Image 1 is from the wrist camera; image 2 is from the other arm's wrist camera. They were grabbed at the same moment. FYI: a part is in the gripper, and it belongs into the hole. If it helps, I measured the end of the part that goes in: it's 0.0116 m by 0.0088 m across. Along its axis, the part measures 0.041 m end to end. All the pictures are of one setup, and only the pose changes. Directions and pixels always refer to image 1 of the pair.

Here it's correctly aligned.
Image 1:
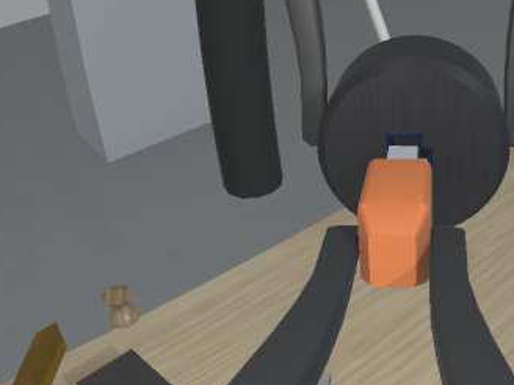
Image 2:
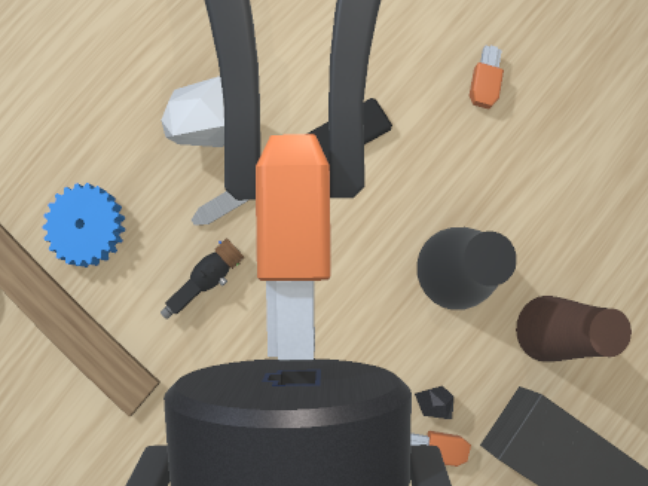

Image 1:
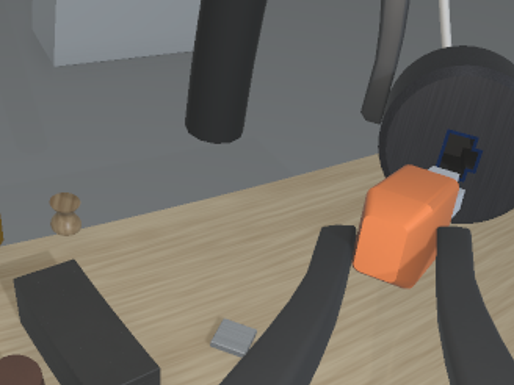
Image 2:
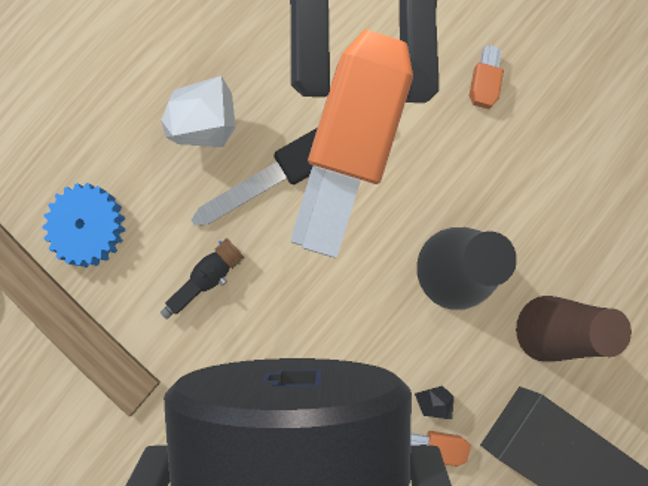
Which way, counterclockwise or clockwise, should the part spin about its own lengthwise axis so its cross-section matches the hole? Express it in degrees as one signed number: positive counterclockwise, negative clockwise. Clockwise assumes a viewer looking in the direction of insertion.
-4
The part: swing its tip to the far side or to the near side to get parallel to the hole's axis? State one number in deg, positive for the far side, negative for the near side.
-12
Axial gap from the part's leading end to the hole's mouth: 24.9 mm

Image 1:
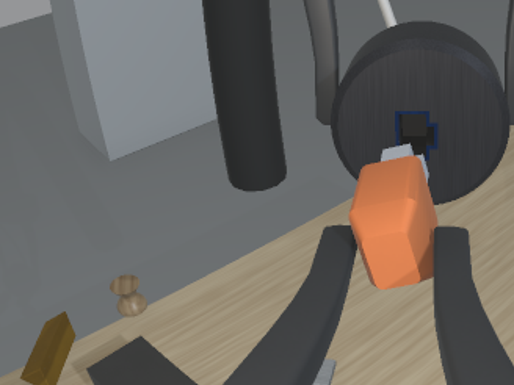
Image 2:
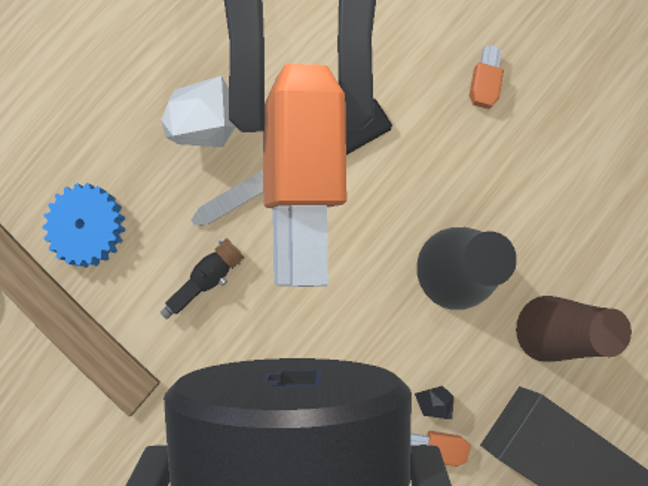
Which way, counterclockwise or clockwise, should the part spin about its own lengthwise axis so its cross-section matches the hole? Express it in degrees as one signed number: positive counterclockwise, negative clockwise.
-14
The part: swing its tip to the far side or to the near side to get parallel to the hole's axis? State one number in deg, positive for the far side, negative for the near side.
0
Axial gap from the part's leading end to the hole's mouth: 18.1 mm

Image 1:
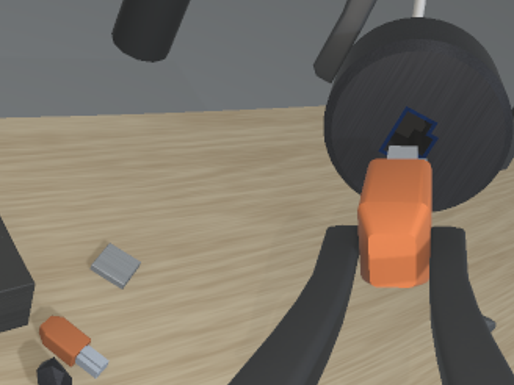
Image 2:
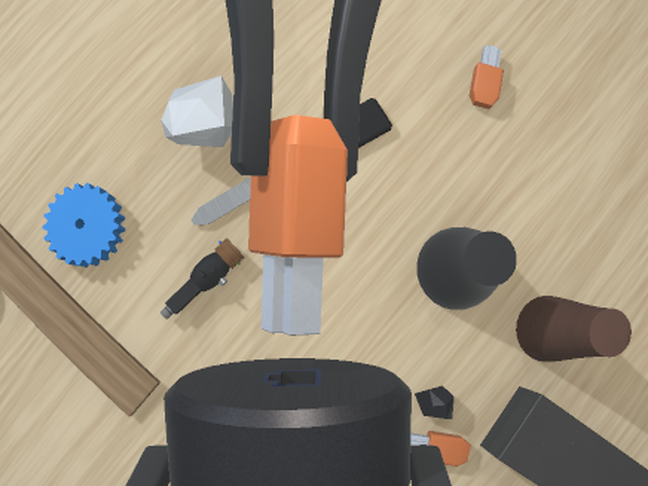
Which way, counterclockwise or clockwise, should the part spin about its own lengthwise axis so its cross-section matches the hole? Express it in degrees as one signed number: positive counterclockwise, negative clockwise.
-31
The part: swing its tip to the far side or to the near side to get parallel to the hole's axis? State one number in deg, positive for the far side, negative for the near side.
-2
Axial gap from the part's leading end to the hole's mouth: 8.7 mm

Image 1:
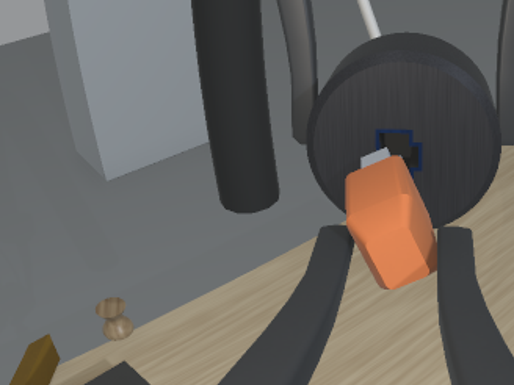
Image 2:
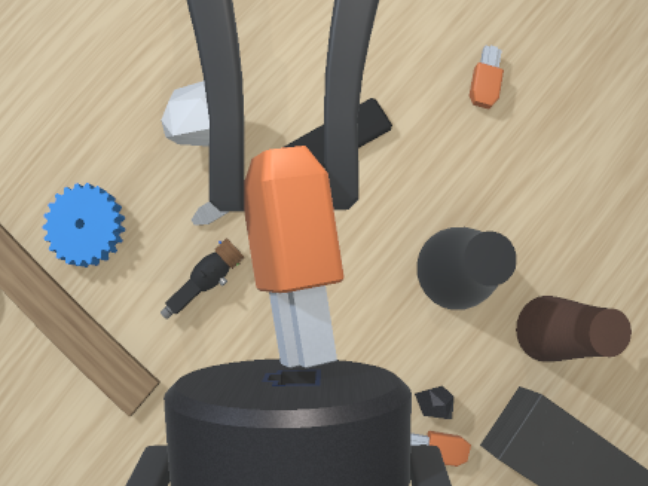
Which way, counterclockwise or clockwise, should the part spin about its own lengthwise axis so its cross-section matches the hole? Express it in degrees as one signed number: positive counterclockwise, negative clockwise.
-22
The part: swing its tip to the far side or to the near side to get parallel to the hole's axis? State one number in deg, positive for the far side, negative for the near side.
-2
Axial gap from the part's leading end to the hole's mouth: 2.7 mm
